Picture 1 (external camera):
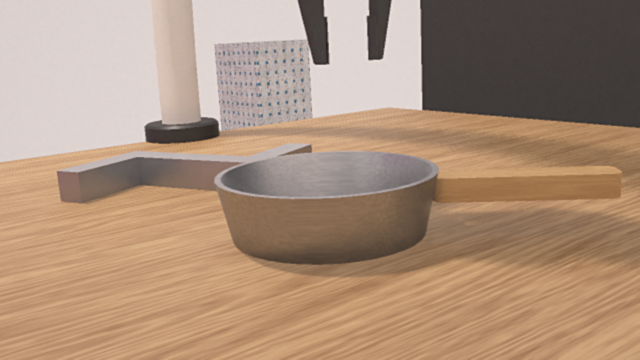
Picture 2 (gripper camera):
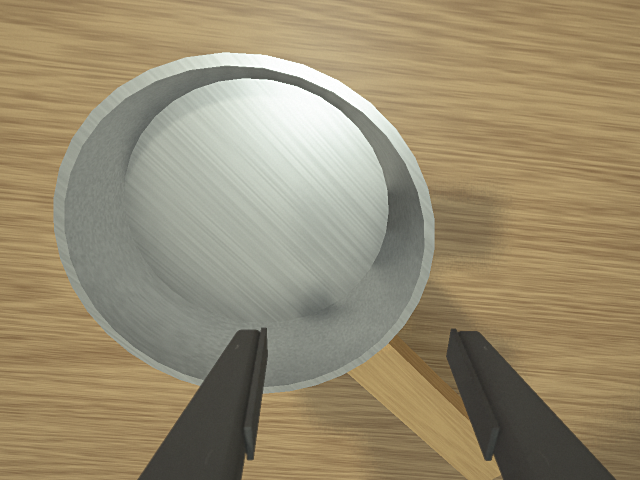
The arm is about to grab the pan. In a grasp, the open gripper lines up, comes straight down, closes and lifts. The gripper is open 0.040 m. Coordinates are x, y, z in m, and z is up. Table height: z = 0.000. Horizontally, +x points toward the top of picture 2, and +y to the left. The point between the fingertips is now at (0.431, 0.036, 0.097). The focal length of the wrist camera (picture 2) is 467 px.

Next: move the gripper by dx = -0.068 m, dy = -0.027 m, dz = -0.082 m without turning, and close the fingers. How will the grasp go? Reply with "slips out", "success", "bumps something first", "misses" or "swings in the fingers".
bumps something first

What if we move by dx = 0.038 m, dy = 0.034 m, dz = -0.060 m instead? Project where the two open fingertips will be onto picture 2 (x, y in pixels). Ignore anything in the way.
(165, 111) and (299, 112)

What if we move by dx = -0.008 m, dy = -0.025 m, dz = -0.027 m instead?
(366, 303) and (508, 304)

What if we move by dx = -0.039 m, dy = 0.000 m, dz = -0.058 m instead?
(287, 324) and (395, 325)

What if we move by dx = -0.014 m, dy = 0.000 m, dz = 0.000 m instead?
(270, 388) and (440, 389)

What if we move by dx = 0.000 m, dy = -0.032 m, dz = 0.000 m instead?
(414, 341) and (594, 342)

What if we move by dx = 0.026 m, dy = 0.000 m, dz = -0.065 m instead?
(282, 146) and (407, 147)
